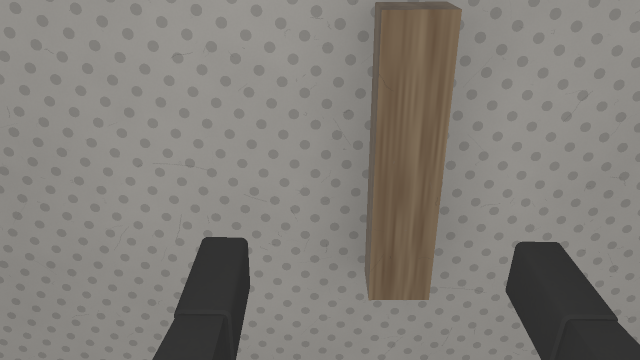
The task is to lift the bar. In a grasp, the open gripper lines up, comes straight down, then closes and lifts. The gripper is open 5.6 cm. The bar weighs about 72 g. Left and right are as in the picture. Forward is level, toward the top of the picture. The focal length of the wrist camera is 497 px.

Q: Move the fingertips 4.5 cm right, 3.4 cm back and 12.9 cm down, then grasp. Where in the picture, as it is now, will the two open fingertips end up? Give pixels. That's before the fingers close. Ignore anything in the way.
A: [382, 162] and [499, 164]

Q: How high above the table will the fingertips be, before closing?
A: 1.6 cm

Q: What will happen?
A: A finger hits the bar on the way in.

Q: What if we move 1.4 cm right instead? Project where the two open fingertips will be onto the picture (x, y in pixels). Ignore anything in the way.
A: [312, 263] and [572, 267]

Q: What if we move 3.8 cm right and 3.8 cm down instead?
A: [399, 183] and [595, 186]
